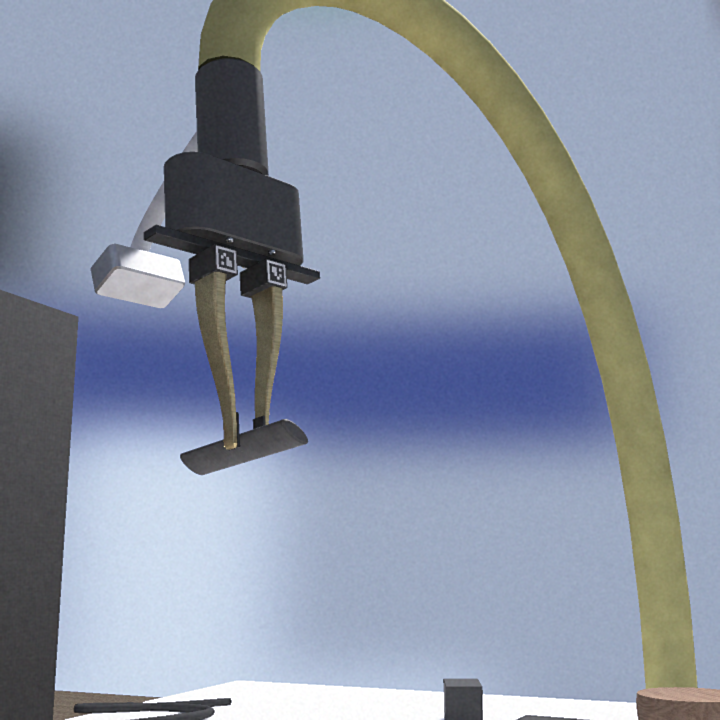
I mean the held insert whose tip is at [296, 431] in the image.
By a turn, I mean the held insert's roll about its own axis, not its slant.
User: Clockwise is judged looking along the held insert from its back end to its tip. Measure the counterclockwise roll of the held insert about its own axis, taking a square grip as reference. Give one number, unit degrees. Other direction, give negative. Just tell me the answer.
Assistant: 30.8
